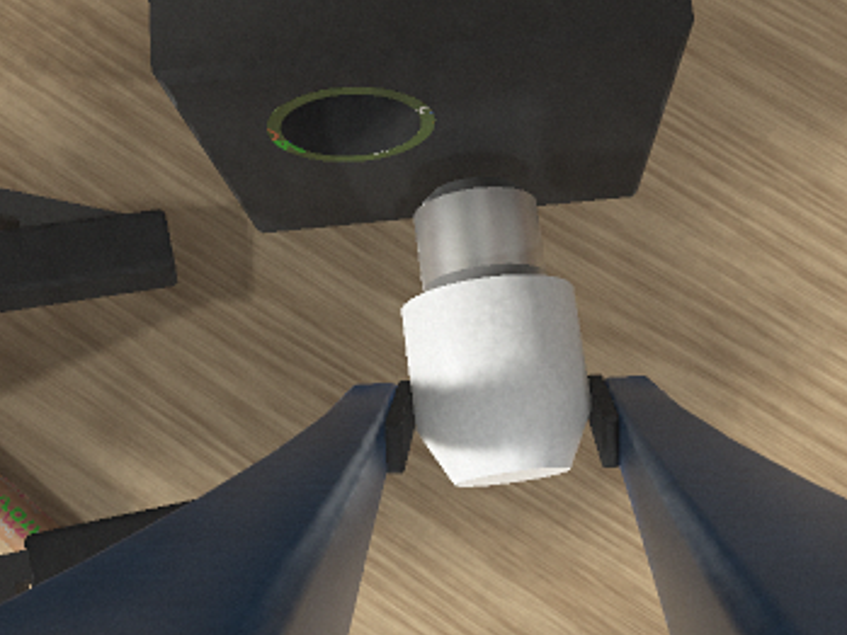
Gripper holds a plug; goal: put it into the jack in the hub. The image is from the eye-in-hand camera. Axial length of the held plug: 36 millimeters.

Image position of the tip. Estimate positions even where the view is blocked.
(472, 193)
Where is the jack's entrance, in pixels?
(351, 126)
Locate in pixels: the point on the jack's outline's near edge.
(344, 94)
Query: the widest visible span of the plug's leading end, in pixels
85 px
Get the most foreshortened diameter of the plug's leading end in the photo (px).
31 px
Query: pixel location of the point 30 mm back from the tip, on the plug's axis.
(506, 431)
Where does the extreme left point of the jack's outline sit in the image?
(281, 132)
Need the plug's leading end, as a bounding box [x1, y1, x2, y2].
[430, 176, 514, 209]
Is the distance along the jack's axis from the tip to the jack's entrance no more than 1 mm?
no
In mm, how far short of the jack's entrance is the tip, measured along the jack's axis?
4.8 mm
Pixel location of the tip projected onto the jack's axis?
(354, 165)
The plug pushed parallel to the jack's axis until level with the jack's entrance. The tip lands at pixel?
(468, 157)
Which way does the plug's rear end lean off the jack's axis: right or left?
right
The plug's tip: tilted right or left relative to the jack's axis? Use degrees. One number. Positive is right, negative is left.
-2
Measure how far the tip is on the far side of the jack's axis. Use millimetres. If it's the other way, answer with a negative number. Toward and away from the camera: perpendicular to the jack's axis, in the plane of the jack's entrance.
11.2
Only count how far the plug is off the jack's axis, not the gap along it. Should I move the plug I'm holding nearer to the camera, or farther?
I should move it nearer.
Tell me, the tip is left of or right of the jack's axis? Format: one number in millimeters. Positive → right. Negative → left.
13.5
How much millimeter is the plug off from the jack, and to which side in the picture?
13.5 mm to the right
